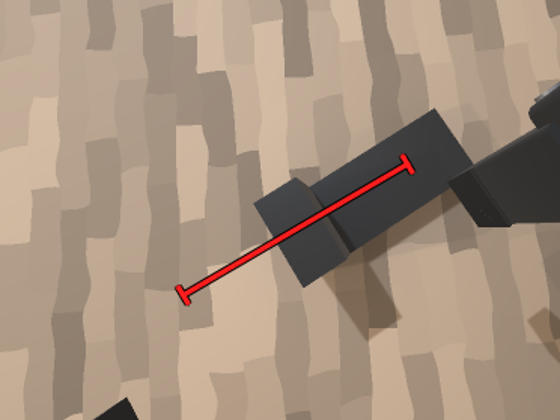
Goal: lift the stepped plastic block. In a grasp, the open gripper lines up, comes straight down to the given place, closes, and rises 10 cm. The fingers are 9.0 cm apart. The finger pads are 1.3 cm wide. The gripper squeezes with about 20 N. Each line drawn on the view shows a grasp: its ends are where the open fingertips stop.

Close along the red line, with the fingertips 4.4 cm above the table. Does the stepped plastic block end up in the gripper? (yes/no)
yes
